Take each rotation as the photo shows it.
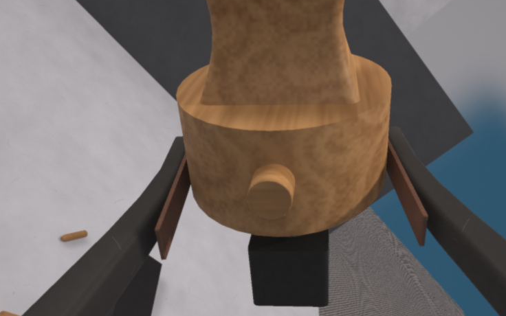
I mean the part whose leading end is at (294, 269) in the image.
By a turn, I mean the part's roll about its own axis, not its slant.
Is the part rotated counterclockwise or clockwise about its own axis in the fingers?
Clockwise

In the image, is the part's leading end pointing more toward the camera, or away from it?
Away
